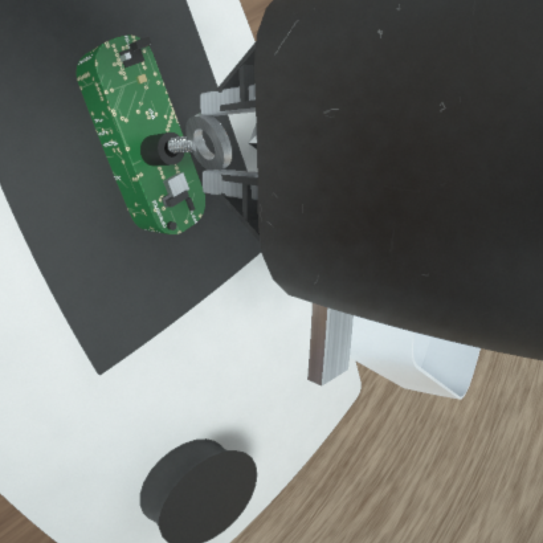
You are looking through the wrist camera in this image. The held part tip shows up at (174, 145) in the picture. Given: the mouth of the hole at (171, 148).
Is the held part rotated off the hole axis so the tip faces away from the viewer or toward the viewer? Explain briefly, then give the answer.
If it were straight, the held part would be seen about 36° from end-on
It's seen about 28° from end-on
Its back end leans 36 - 28 = 8° toward the viewer, so its tip points away from the viewer
=> away

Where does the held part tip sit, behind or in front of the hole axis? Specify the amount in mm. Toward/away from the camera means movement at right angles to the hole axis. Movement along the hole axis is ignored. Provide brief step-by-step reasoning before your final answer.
Tip at (174, 145), hole at (171, 148)
Gap along the axis ≈ 5.5 mm
Pushed straight in, it lands at (166, 146)
Its miss has a component of 5.0 px toward the viewer
Scale that way ≈ 2.06 px/mm
Offset = 5.0 / 2.06 = 2.4 mm
=> in front, 2.4 mm

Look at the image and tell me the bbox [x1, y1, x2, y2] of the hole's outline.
[164, 139, 178, 157]

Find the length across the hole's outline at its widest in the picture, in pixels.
18 px

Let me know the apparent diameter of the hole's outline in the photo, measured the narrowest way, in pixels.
14 px

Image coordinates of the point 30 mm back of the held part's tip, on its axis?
(217, 141)

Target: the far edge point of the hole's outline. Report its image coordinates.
(178, 147)

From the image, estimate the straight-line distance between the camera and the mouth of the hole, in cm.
17.3 cm

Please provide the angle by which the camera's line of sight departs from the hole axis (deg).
35 degrees

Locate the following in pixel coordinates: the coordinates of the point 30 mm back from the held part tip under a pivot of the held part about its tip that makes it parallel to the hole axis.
(227, 138)

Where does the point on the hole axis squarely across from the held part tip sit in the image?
(179, 147)
